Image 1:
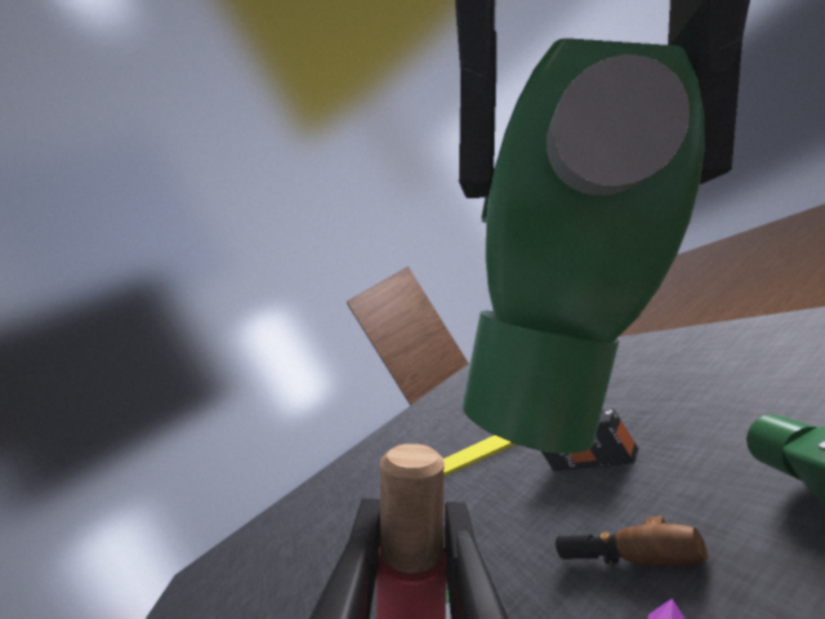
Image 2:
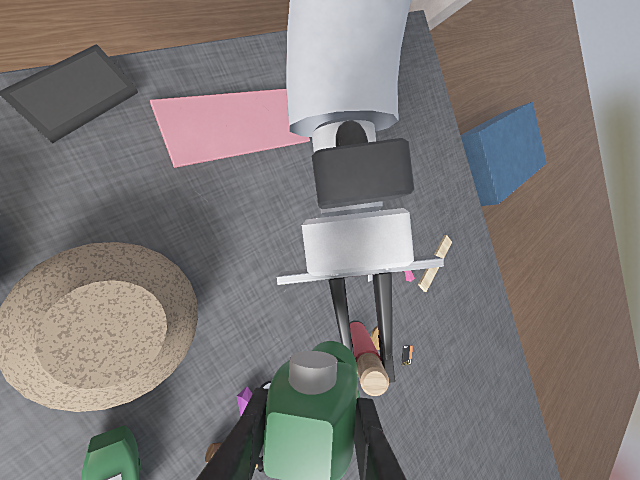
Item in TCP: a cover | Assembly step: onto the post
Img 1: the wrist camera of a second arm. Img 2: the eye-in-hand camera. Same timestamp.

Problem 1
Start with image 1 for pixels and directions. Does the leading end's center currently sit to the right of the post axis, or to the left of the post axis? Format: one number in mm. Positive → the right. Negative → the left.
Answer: 28
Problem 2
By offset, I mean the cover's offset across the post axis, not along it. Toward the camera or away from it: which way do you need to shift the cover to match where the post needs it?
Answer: Away
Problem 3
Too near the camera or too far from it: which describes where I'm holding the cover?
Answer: Too near the camera.
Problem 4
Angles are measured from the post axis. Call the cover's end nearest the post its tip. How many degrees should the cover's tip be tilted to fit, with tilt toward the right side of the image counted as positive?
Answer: 10°
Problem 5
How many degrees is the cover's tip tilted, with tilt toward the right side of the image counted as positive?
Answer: -10°
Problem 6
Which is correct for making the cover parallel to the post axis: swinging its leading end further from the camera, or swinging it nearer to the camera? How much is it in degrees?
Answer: 1° nearer
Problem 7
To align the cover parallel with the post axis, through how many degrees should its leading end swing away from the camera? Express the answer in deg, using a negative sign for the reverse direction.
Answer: -1
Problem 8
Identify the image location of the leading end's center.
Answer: (524, 420)
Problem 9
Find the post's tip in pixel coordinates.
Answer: (412, 455)
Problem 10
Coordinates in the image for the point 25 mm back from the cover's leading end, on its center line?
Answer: (548, 313)
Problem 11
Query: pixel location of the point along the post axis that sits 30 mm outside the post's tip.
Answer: (413, 352)
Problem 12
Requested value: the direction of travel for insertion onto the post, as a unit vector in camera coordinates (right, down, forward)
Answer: [-0.01, 1.00, 0.09]
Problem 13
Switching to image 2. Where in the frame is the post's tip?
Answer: (375, 382)
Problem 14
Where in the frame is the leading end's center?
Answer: (331, 366)
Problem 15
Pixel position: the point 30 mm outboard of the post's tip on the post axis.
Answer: (384, 407)
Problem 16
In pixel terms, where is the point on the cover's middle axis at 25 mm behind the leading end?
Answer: (324, 384)
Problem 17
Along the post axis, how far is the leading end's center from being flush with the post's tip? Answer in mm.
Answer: 19 mm
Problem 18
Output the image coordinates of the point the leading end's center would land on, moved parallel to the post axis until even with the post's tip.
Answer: (331, 354)
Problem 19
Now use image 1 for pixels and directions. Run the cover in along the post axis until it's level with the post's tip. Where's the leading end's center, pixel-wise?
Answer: (521, 498)
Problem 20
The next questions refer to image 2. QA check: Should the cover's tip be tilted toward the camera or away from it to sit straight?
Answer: The tip should be tilted 3° toward the camera.
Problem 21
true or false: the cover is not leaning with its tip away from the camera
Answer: false
